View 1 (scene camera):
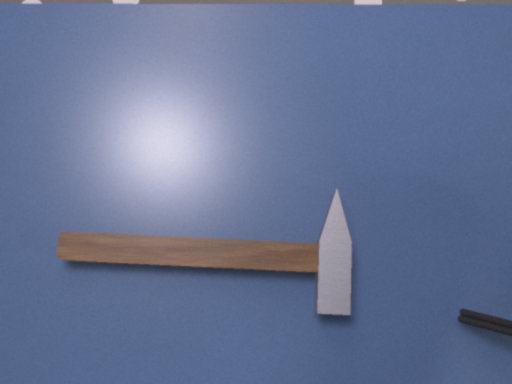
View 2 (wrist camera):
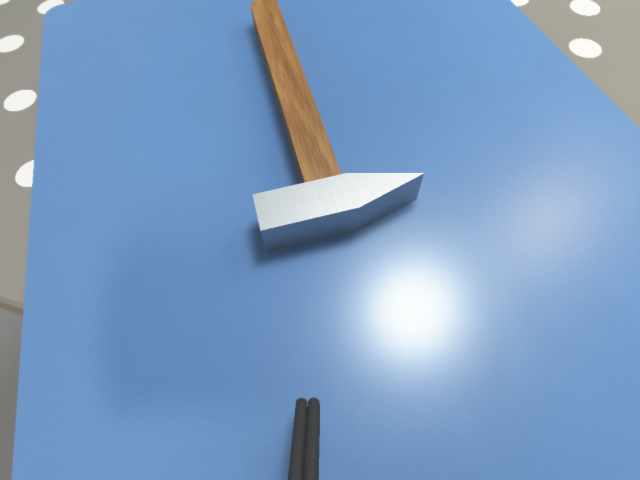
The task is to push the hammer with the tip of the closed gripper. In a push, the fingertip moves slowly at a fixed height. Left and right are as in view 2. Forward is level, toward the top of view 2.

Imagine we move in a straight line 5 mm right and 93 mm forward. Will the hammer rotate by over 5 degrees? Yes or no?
No
